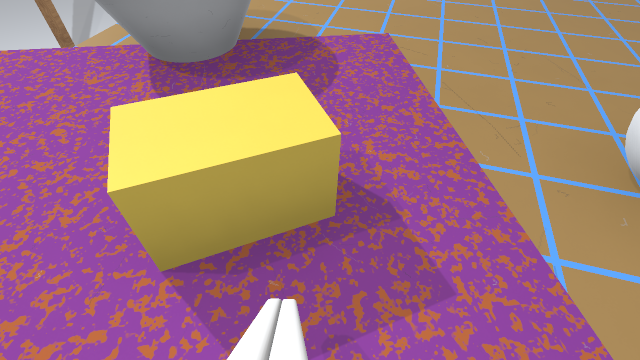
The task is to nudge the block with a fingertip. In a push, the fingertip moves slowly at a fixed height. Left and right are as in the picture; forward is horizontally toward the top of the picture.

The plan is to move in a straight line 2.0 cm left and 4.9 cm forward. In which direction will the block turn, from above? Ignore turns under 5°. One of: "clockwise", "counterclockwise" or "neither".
neither

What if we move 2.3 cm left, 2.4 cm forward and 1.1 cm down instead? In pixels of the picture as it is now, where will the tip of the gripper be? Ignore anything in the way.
(227, 254)

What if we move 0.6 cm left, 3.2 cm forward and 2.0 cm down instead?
(277, 248)

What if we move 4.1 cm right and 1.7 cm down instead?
(408, 327)

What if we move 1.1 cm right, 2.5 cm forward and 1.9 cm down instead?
(319, 263)
